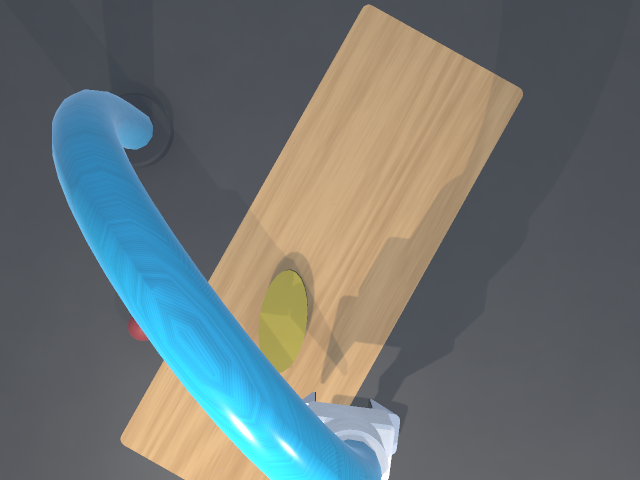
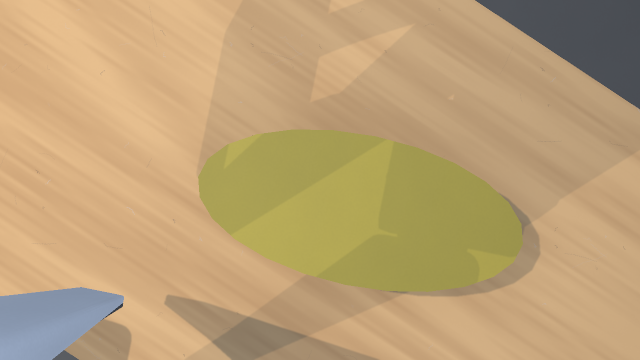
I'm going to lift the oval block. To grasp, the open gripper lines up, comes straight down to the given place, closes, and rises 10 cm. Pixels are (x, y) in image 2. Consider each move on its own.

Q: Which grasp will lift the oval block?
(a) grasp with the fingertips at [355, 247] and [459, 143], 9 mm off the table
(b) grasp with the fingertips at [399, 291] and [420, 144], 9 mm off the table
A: (b)
